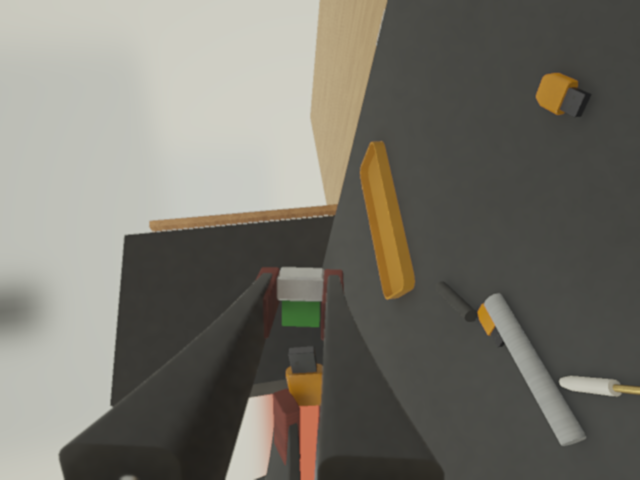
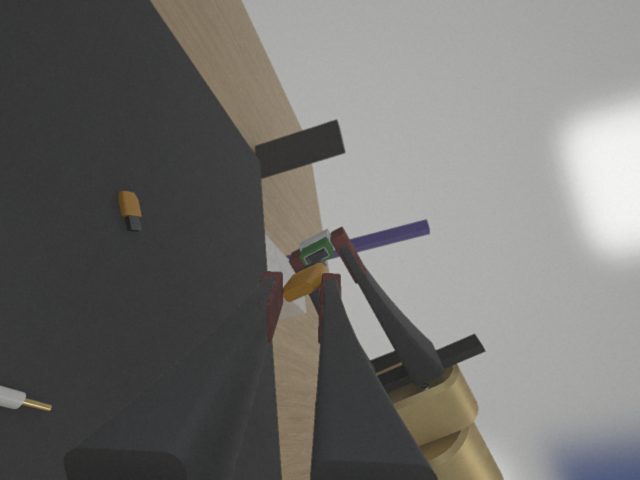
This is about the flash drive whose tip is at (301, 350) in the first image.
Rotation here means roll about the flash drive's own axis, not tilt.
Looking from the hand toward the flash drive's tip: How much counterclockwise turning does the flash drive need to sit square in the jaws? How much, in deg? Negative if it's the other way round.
-30
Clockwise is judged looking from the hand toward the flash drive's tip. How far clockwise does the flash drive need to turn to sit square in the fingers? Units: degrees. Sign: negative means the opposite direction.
30
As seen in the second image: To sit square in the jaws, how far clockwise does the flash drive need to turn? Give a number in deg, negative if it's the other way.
30
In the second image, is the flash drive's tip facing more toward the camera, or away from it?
away
